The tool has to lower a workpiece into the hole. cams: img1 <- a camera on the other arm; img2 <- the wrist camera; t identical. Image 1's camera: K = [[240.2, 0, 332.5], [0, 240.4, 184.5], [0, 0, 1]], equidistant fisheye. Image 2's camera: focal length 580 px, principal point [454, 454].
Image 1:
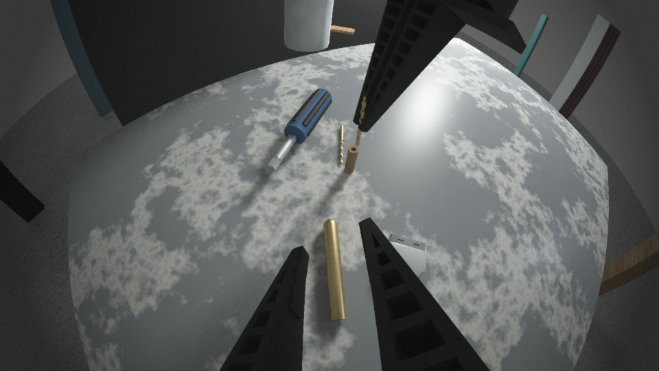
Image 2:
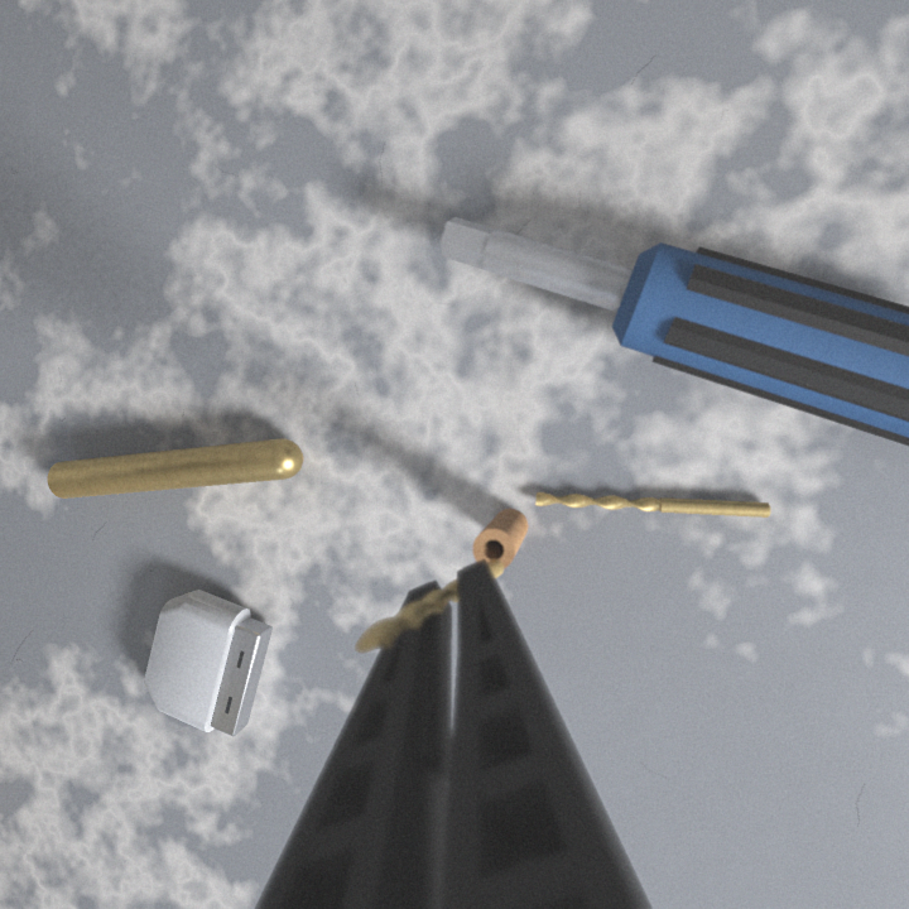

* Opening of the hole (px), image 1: [353, 149]
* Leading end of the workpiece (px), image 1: [357, 144]
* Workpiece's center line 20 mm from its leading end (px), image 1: [360, 127]
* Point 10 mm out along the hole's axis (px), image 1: [355, 139]
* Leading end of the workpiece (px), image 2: [495, 567]
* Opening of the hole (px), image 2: [493, 549]
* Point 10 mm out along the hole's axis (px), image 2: [484, 562]
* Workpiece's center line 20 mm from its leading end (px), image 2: [458, 589]
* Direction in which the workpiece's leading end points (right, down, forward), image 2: [0.34, 0.02, 0.94]
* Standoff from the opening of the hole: 4.1 mm
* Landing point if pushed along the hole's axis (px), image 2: [499, 562]
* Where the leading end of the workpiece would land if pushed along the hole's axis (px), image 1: [356, 148]
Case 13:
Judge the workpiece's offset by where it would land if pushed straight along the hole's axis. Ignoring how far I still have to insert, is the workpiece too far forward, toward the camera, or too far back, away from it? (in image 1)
It's too far back.
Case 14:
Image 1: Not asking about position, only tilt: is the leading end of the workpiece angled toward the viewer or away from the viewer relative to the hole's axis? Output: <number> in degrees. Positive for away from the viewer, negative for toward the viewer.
8
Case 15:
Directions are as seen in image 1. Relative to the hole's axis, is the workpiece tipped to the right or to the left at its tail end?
Left
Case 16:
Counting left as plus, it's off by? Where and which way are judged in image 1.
-2.0 mm
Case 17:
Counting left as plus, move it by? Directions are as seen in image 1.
2.0 mm
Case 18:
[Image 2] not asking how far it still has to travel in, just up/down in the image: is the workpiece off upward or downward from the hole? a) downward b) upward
a
